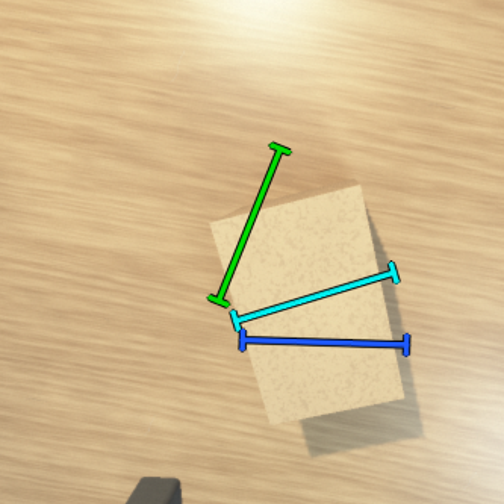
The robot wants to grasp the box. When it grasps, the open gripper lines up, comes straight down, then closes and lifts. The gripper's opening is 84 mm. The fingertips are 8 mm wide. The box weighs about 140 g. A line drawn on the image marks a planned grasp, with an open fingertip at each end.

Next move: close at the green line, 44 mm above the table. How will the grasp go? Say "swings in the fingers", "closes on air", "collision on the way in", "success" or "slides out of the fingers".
slides out of the fingers
